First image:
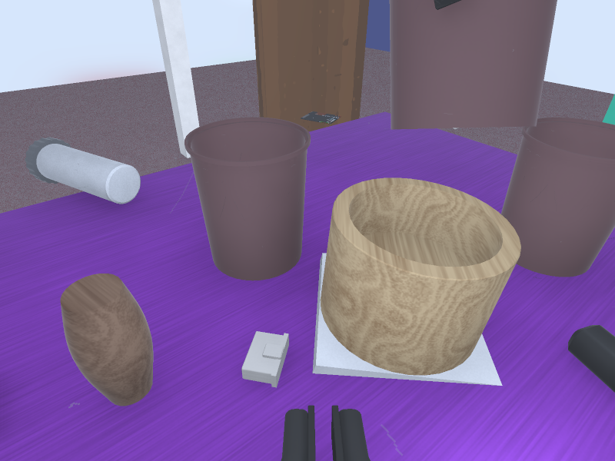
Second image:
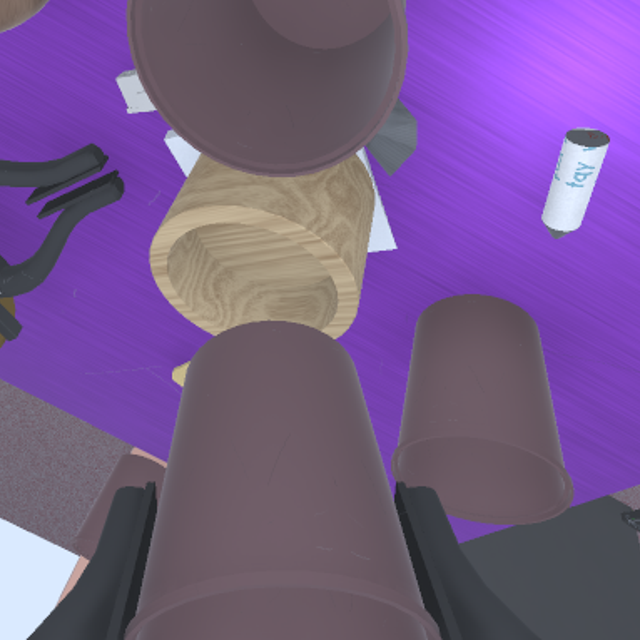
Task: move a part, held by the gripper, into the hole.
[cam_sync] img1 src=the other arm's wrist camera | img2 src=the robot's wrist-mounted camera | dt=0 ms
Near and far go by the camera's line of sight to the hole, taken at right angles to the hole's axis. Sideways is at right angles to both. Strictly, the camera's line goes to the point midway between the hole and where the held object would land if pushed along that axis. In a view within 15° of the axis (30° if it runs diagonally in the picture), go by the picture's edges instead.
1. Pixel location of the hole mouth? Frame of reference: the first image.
[423, 218]
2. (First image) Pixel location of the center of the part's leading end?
[459, 127]
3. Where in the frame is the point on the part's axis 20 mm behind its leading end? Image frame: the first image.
[463, 72]
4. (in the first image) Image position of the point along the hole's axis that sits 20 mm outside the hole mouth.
[436, 173]
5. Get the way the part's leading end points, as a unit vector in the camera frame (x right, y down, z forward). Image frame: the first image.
[0.02, 0.97, 0.25]
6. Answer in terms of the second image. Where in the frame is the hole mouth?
[249, 288]
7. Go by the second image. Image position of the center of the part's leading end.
[271, 387]
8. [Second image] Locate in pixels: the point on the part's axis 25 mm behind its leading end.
[273, 460]
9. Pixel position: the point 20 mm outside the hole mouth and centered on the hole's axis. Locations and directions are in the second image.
[233, 335]
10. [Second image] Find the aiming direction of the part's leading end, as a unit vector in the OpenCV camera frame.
[0.00, -0.52, 0.86]
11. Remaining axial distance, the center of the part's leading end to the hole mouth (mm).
34 mm
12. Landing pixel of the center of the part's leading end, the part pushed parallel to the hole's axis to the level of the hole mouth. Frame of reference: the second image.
[294, 300]
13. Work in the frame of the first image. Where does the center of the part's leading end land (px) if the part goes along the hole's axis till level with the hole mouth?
[435, 203]
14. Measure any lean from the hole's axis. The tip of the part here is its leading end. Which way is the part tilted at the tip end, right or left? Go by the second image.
Left
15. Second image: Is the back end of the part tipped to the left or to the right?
right
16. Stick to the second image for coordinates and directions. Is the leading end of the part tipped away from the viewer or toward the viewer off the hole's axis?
away
